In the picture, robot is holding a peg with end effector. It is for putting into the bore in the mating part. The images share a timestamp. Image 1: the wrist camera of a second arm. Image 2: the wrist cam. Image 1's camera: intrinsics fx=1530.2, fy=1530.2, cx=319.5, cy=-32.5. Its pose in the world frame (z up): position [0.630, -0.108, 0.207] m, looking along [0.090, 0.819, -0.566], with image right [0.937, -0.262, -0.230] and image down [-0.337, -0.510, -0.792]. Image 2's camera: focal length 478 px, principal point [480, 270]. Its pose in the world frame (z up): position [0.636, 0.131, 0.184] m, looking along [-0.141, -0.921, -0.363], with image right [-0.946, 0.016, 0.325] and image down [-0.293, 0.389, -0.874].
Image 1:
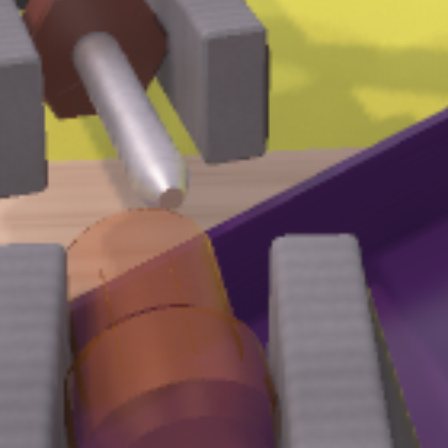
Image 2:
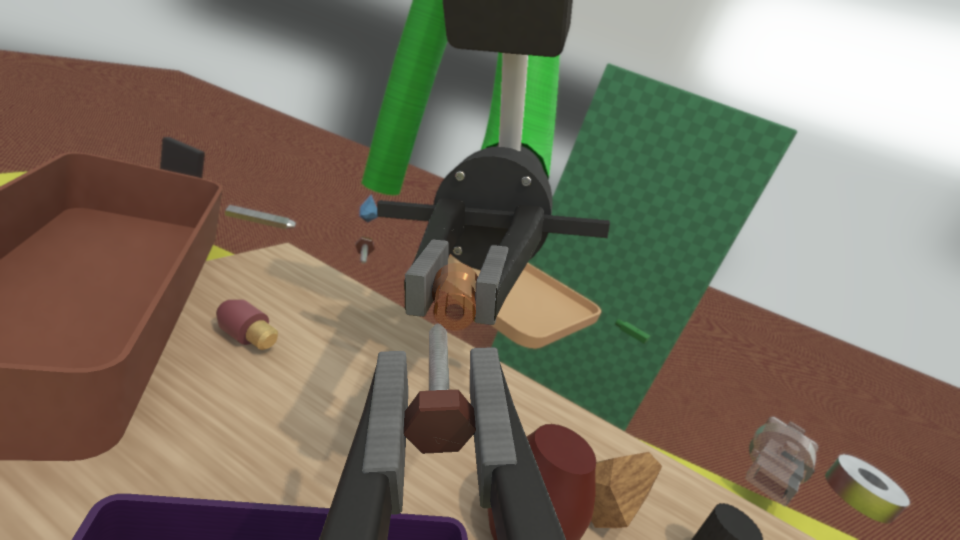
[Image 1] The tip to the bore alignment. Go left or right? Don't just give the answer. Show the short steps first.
Tip at [171, 198], bore at [136, 266]
Gap along the axis ≈ 8.8 mm
Pushed straight in, it lands at [189, 261]
Its miss has a component of 53.0 px right
Scale that way ≈ 11.34 px/mm
Offset = 53.0 / 11.34 = 4.7 mm
Final answer: Left
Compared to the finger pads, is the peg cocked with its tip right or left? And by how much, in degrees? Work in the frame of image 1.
0°
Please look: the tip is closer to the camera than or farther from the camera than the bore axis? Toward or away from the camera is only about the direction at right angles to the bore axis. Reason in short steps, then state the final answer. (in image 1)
Image 1: tip at [171, 198], bore at [136, 266]
Image 2: tip at [437, 326], bore at [454, 312]
Let g be the gap along the axis, d the offset away from image 1's camera, and s the offset to the right in image 1
s ≈ 4.7 mm
In image 1 it looks 5.2 mm out along the axis: 0.68 g - 0.73 d + 0.02 s = 5.2
In image 2 it looks 4.6 mm out along the axis: 0.47 g + 0.87 d - 0.13 s = 4.6
Solving: g = 8.8 mm, d = 1.2 mm
Final answer: Farther
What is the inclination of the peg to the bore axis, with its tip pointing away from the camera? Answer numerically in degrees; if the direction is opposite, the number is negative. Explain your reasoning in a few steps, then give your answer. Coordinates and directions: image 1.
Tip at [171, 198]
30 mm back along its center line: [102, 66]
If it were straight, that would be at [121, 26]
The difference has a component of 30.8 px farther from the camera
At about 7.4 px/mm, that's 30.8 / 7.4 = 4.2 mm
Its back end leans asin(4.2 / 30) = 8° that way, so its tip points closer to the camera
Final answer: -8
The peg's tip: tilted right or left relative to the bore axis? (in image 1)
Right
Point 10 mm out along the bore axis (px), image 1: [118, 195]
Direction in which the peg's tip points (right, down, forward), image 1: [0.34, 0.36, -0.87]
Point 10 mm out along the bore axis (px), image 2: [453, 328]
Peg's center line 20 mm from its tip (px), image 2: [438, 373]
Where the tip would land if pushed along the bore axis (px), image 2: [439, 313]
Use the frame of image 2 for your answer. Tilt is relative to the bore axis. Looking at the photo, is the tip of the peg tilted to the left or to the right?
To the left.
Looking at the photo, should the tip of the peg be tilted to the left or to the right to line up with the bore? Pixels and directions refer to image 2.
To the right.
